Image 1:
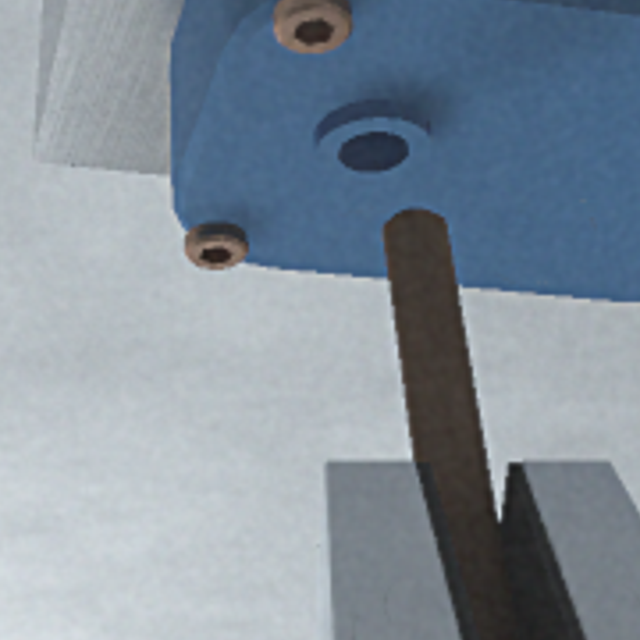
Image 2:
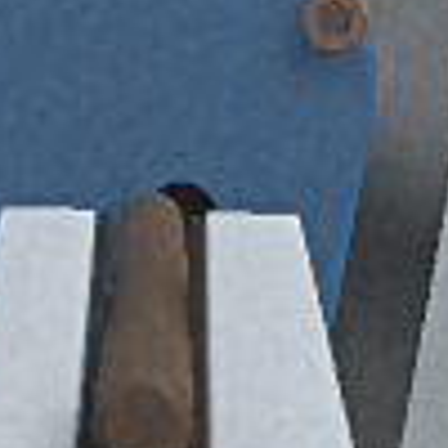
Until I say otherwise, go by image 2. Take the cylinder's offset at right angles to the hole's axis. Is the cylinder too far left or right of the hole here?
left
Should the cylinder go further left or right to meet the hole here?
right
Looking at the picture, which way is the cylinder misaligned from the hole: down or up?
Up
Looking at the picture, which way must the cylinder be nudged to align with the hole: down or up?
Down
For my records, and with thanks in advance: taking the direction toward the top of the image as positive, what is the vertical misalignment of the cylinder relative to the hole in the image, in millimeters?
+0.7 mm
